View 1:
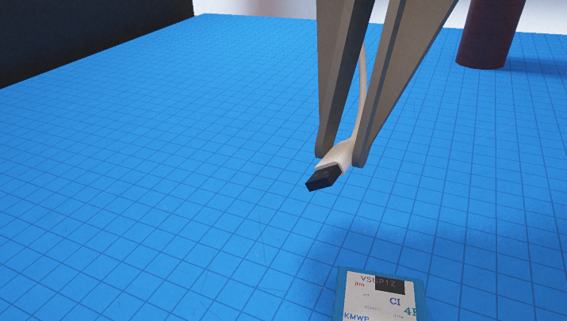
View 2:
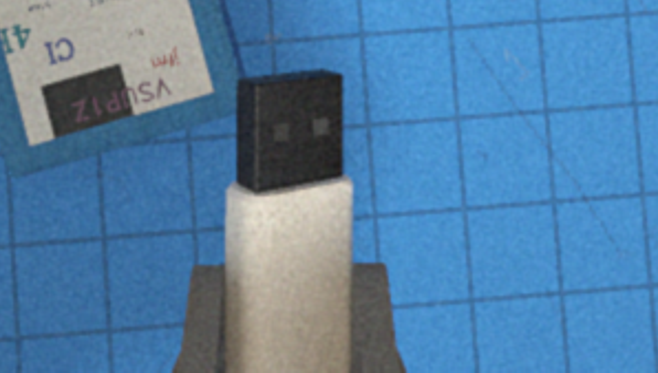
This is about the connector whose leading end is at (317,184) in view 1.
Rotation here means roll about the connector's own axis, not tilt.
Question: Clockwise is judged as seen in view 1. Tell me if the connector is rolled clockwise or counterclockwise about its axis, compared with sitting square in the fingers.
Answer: counterclockwise
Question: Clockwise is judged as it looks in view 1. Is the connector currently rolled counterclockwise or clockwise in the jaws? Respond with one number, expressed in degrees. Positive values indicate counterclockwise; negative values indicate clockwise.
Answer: 32
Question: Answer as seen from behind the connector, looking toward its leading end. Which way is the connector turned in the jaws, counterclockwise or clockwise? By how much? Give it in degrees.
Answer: clockwise, 32°
